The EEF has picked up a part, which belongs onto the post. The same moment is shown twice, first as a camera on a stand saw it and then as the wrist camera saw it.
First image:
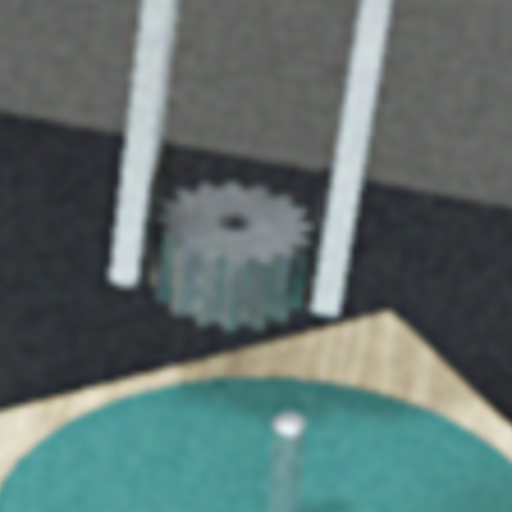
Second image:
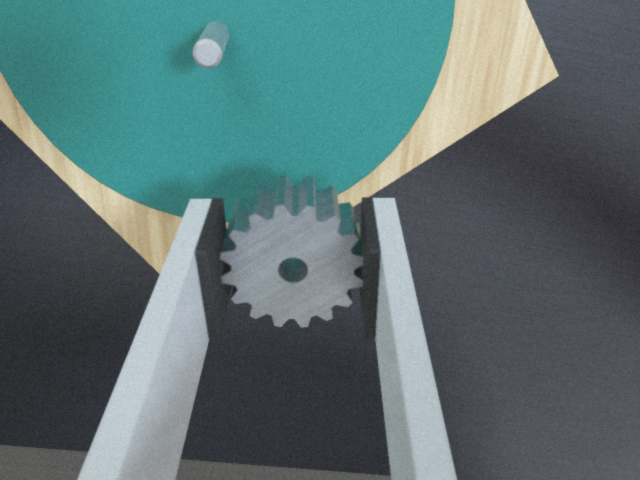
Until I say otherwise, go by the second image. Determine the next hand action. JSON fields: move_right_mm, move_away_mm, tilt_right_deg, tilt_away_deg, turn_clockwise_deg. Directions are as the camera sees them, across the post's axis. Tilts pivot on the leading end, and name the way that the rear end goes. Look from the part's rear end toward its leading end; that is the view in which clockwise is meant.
{"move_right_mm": -21.9, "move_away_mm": -39.2, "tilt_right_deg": 3, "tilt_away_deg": 0, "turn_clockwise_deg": 0}
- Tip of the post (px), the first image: (290, 420)
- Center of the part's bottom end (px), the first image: (228, 287)
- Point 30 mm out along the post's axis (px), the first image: (298, 288)
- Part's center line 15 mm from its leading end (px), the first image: (234, 224)
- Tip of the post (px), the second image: (206, 54)
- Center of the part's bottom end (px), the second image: (294, 235)
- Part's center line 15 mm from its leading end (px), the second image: (293, 269)
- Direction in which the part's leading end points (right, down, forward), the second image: [-0.02, -0.50, 0.87]
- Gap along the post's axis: 2.4 mm
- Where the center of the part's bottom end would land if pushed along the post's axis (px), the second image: (293, 230)
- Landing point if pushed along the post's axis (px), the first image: (227, 297)
